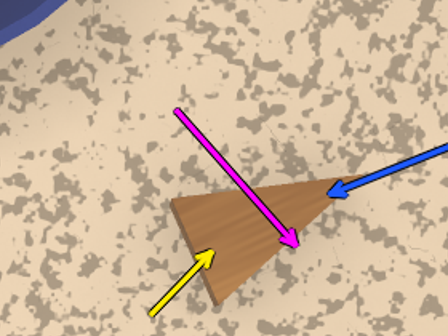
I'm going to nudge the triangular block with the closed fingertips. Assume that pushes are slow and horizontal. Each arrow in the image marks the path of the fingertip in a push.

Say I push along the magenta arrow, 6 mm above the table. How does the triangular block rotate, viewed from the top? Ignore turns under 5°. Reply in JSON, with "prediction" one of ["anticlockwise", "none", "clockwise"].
{"prediction": "clockwise"}
